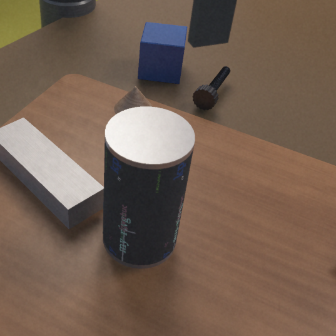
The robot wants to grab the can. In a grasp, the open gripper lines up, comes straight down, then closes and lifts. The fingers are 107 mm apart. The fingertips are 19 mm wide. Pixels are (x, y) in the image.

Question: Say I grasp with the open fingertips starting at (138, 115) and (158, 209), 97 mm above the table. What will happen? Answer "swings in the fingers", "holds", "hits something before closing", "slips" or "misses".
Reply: holds
